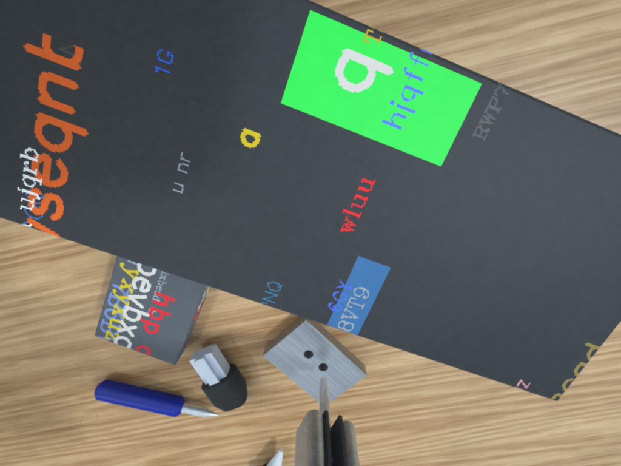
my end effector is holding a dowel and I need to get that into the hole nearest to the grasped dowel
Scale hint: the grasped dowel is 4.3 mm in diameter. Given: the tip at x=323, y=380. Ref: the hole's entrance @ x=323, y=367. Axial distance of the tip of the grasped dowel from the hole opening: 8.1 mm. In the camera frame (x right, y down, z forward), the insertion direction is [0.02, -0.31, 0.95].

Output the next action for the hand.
It's lined up and straight, so guide it straight in.
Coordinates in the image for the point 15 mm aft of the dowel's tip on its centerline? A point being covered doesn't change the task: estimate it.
x=324, y=409
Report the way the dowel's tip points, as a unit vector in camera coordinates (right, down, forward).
[0.01, -0.31, 0.95]
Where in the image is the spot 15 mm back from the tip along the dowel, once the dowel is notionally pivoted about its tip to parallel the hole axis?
x=324, y=409
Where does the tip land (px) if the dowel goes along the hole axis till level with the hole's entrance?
x=323, y=367
